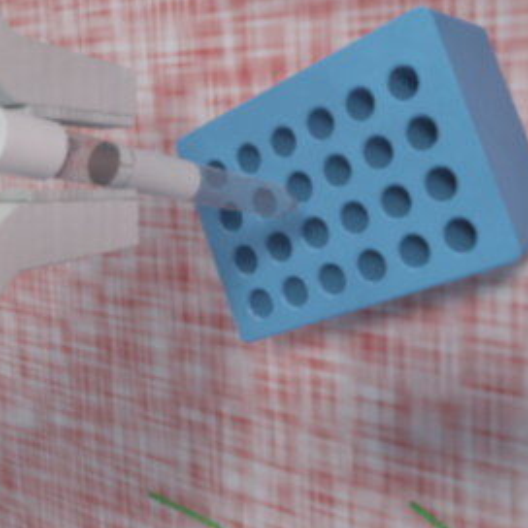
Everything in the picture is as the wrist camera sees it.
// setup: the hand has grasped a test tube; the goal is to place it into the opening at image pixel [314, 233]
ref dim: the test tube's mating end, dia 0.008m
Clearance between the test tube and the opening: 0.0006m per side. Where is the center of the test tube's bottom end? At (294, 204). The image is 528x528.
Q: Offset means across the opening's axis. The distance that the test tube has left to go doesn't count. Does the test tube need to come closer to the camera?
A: No.

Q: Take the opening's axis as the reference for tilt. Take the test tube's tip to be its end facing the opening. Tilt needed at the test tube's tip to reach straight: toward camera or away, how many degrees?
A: Toward, 5°

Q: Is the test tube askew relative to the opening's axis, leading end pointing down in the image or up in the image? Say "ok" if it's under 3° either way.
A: Down

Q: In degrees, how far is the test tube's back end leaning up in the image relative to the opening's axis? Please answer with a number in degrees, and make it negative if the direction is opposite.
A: +14

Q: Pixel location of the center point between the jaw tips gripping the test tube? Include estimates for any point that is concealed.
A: (119, 158)

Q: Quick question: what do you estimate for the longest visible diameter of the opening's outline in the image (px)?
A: 32 px

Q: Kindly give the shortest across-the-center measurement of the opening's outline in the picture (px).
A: 26 px

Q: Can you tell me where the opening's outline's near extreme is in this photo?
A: (326, 230)

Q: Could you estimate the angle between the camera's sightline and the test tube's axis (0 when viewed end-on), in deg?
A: 35°

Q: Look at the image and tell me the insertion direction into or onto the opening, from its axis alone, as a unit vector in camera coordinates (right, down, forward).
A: [0.46, -0.09, 0.88]

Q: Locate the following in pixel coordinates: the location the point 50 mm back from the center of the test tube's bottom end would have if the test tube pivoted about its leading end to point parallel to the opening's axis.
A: (138, 240)

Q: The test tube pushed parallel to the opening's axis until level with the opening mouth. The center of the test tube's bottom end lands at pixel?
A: (329, 197)
